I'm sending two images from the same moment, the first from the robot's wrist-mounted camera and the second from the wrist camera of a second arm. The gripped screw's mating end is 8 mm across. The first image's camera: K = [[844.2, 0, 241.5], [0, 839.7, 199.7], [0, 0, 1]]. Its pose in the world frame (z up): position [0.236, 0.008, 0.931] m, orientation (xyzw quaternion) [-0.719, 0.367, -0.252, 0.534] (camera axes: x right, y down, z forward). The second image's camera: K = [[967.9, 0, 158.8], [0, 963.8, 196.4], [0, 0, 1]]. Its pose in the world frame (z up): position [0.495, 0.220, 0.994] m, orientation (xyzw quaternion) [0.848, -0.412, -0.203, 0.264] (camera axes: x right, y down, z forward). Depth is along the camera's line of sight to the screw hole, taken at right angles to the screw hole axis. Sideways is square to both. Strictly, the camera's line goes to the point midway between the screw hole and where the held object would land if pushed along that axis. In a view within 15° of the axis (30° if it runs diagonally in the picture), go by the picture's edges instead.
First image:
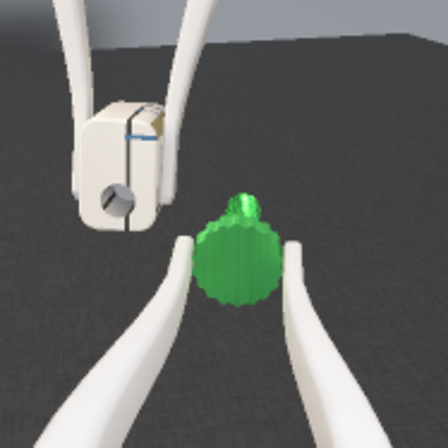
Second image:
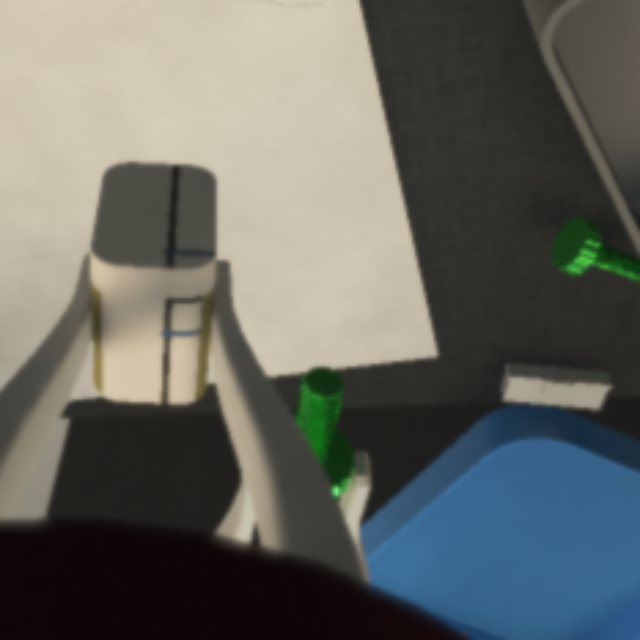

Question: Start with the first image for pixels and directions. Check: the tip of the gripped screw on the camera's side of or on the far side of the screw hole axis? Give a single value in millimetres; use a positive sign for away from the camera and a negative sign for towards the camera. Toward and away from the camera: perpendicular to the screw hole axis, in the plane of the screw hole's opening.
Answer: -14.6

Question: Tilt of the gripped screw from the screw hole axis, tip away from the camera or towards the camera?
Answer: towards

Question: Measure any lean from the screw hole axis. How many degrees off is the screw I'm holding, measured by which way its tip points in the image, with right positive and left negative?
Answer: -3°

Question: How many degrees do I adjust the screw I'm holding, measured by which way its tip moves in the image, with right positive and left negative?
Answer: 3°

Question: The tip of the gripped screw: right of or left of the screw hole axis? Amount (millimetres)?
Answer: right, 28.8 mm
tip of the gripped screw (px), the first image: (243,208)
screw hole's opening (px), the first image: (118,200)
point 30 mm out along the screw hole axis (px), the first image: (92,235)
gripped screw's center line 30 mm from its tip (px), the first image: (237,265)
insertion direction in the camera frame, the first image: [0.04, -0.25, 0.97]
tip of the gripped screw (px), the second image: (323,381)
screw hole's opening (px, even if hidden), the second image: (156,320)
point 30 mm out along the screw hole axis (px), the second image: (153,428)
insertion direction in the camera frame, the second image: [0.02, -0.81, -0.58]
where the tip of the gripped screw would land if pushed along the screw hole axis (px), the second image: (330,340)
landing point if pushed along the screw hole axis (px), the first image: (245,197)

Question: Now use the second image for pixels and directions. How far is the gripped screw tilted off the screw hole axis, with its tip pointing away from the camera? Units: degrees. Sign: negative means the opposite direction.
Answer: -8

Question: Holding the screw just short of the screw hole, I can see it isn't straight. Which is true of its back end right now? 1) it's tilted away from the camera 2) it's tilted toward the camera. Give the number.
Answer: 1
